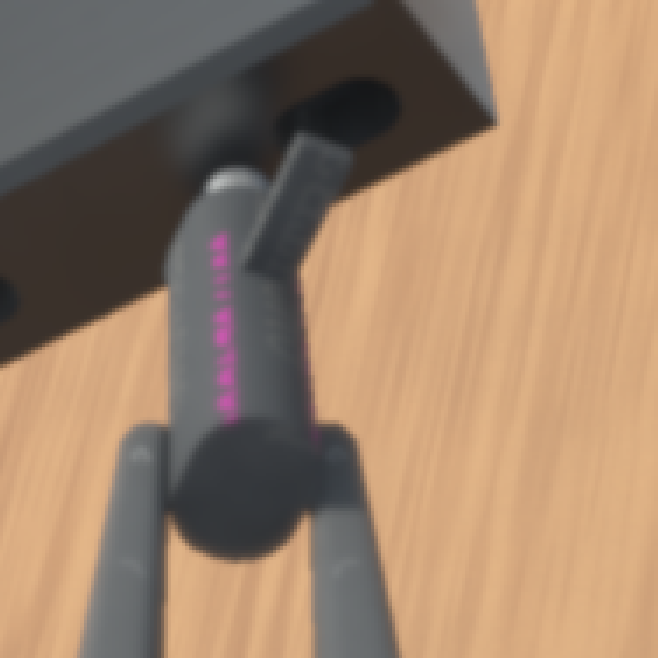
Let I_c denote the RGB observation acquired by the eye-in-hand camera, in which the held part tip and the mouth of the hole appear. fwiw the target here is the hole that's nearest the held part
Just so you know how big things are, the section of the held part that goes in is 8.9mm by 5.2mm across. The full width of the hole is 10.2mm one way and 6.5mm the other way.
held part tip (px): (229, 212)
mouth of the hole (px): (336, 120)
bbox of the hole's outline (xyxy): [272, 76, 402, 163]
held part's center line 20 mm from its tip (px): (237, 346)
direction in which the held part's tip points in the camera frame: [-0.04, -0.48, 0.87]
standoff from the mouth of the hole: 2.0 mm
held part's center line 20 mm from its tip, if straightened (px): (244, 412)
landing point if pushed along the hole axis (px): (228, 194)
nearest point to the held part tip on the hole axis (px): (339, 139)

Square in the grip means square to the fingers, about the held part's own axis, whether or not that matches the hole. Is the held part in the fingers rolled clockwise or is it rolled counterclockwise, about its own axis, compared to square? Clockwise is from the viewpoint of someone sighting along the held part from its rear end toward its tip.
clockwise

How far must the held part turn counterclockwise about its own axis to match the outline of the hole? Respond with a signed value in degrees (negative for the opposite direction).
-34

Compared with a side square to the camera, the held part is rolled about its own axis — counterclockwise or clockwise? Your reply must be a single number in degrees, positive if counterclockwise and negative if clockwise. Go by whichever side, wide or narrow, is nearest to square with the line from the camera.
-26

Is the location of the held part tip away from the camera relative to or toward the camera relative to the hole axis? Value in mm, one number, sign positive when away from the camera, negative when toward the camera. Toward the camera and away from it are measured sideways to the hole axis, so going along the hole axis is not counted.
6.4

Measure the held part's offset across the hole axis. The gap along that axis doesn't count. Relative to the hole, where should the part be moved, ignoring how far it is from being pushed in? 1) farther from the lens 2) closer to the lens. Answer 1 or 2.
2

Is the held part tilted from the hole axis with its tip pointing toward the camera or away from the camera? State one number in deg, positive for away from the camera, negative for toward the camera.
17
